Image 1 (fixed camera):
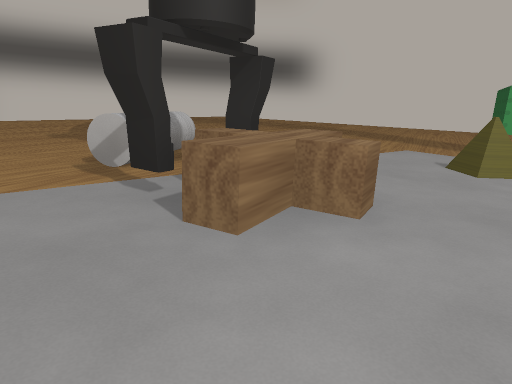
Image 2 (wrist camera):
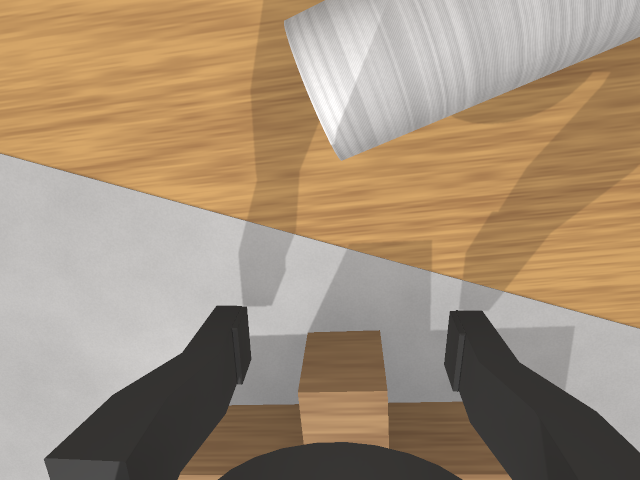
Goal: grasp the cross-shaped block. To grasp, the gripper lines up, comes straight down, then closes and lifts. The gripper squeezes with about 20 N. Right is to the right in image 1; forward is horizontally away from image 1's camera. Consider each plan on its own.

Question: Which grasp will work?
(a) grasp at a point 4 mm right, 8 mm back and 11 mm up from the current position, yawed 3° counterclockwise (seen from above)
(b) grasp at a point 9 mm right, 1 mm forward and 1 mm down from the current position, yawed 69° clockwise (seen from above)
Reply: (a)
